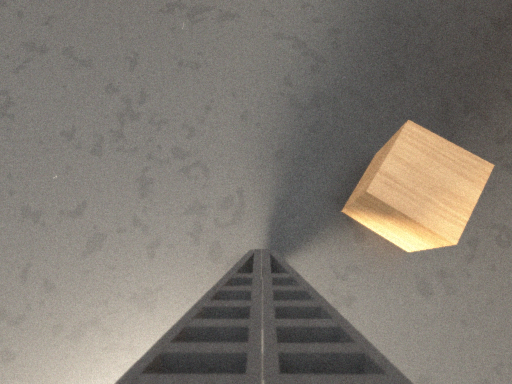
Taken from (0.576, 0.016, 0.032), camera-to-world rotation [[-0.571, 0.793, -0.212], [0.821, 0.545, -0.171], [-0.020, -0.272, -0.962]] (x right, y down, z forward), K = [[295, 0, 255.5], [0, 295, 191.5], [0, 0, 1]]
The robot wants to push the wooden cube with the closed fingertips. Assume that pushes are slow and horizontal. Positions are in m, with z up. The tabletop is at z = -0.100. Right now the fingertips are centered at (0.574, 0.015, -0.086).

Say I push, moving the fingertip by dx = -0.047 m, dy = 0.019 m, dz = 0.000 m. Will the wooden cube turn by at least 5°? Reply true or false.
true
